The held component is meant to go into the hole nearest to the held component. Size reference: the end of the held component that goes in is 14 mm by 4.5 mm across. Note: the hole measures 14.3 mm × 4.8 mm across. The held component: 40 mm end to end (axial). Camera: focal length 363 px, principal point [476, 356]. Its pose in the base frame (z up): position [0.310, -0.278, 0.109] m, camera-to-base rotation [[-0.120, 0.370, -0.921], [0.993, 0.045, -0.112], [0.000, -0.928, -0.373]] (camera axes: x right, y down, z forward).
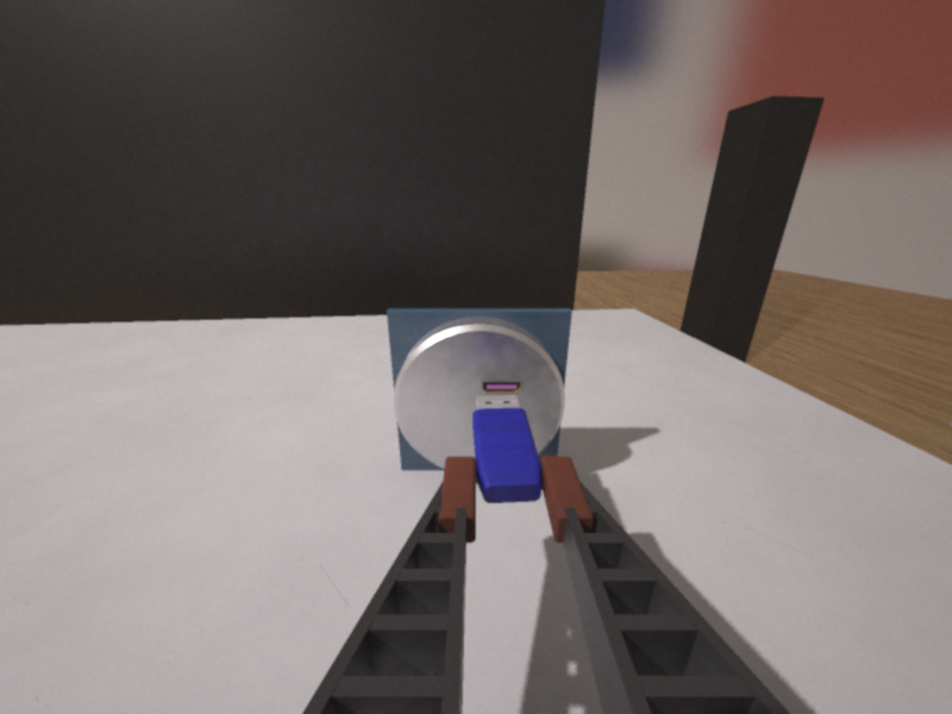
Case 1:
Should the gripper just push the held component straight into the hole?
Not yet. Tilt the held component's back end 2° to the left and 7° toward the viewer, pivoting on its tip. Shift the held component 3 mm to the right. Then slide it straight in.
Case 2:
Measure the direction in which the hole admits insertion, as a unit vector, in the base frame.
[-0.99, -0.12, 0.00]
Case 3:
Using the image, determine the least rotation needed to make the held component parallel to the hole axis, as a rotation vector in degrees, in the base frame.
[1, -7, -3]
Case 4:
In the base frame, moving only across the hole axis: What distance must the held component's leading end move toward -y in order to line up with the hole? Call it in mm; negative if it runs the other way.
-3
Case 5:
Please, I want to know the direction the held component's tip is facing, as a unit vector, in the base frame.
[-0.98, -0.18, 0.12]
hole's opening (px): [501, 387]
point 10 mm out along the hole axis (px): [503, 400]
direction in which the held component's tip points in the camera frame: [-0.06, -0.48, 0.87]
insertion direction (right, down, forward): [0.00, -0.37, 0.93]
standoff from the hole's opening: 10 mm
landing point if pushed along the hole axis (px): [494, 388]
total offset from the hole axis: 3 mm
